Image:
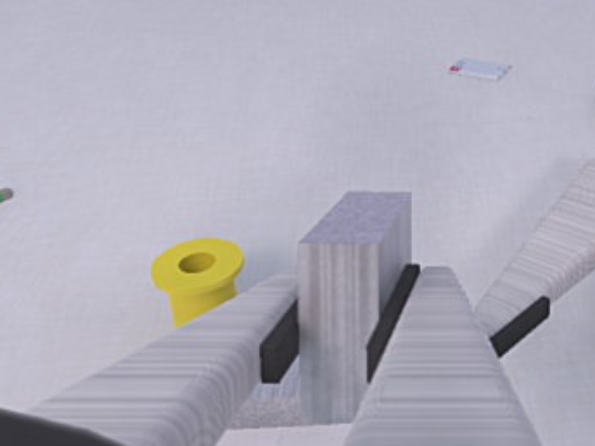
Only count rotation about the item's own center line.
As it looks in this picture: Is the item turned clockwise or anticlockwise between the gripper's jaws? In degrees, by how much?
1° clockwise
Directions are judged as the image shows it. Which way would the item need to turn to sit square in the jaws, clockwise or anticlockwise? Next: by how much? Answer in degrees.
1° anticlockwise
